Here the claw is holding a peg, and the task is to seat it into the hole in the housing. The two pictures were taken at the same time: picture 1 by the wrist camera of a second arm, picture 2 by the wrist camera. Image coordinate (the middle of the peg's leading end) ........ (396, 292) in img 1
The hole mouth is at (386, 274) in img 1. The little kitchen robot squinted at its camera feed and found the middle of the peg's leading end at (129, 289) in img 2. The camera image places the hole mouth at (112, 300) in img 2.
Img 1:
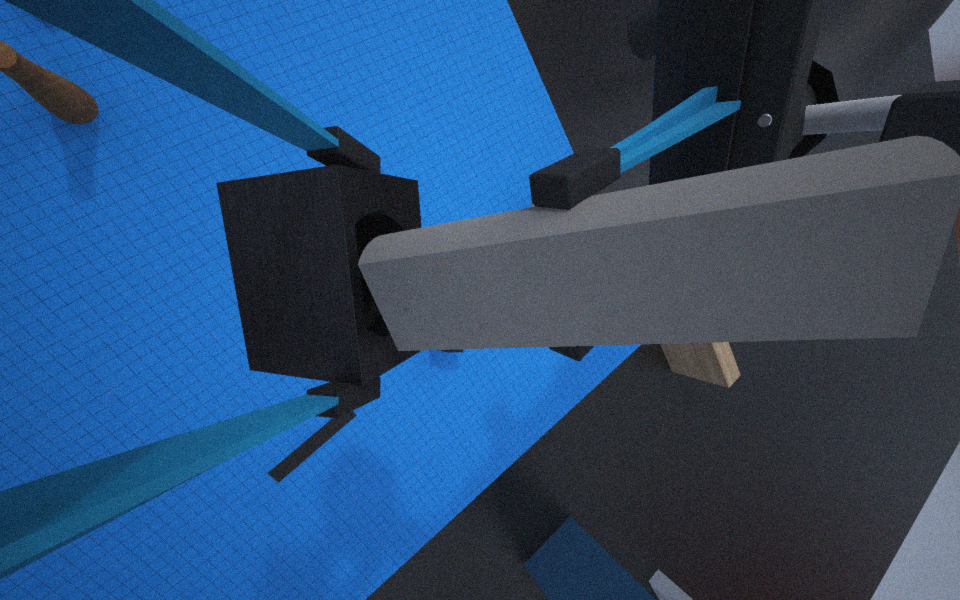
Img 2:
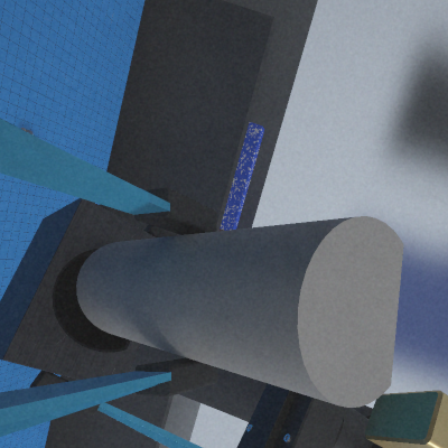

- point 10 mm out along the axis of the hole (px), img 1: (409, 274)
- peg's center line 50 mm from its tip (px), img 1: (531, 278)
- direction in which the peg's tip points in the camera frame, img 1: [-0.91, 0.08, 0.40]
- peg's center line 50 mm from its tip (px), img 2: (185, 294)
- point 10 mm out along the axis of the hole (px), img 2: (122, 299)
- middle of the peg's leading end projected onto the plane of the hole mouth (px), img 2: (124, 289)
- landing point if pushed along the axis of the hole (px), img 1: (383, 292)

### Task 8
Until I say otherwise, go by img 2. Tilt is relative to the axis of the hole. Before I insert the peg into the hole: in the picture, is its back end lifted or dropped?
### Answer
Dropped

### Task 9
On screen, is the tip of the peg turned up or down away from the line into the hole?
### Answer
up

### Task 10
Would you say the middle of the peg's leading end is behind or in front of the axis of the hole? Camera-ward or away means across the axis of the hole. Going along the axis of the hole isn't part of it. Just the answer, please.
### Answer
behind

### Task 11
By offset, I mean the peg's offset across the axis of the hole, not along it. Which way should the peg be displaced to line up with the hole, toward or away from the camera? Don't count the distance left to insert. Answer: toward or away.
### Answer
toward

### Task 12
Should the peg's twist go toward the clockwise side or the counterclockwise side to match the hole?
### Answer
clockwise

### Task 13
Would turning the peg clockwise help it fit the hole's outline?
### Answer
Yes.

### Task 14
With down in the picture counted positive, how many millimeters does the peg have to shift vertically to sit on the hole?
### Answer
3.9 mm

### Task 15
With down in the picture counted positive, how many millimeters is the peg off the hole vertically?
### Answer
-3.9 mm

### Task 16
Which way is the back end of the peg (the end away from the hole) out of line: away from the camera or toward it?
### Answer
Toward it

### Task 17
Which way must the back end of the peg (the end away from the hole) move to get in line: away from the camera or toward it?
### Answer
Away from the camera

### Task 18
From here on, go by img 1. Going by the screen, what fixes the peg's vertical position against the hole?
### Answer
Bring it higher

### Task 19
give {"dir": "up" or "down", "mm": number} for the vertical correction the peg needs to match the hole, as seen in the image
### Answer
{"dir": "up", "mm": 6.6}
